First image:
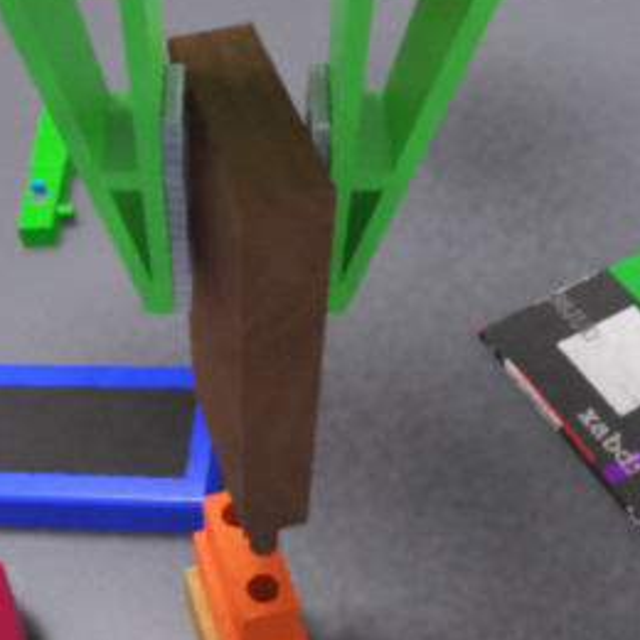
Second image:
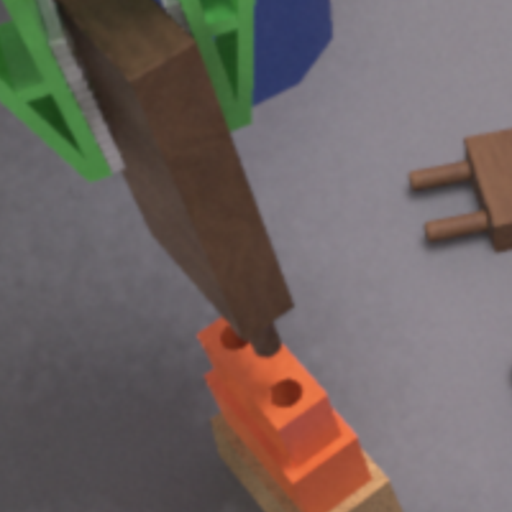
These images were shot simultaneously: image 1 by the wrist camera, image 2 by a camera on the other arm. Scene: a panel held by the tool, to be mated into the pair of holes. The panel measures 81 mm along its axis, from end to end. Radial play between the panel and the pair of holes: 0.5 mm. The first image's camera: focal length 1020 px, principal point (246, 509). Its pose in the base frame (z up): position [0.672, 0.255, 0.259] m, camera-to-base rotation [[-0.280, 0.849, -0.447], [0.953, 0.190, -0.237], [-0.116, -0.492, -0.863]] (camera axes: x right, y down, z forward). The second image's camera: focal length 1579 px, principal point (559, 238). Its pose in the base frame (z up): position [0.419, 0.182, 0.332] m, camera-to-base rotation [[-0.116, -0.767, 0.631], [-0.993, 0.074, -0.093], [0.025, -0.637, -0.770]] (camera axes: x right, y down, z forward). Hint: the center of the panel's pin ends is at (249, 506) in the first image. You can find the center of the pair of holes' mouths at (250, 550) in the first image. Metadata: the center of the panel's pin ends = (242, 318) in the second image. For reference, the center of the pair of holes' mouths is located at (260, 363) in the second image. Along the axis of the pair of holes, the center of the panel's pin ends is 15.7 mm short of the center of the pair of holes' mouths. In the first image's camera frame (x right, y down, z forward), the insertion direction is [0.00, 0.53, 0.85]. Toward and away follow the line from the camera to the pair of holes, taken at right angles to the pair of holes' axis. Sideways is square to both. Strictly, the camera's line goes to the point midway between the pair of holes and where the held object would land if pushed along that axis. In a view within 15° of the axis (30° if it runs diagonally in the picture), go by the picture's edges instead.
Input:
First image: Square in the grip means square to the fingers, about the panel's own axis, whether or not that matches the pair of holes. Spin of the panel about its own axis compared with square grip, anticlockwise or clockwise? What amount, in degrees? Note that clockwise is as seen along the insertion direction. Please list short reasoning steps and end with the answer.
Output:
Across its tip, its midline runs from (235, 509) to (262, 502)
Square in the fingers, that would run from (234, 506) to (263, 506)
So it's rolled about 17° anticlockwise
Final answer: anticlockwise, 17 degrees
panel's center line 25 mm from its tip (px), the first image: (248, 420)
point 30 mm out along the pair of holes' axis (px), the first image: (250, 459)
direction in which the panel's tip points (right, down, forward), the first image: [0.00, 0.53, 0.85]
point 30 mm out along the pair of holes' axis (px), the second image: (222, 274)
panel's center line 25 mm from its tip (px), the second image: (207, 237)
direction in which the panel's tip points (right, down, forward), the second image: [0.06, 0.58, 0.82]
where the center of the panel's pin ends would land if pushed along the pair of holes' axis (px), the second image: (261, 363)
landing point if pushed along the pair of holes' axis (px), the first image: (249, 550)
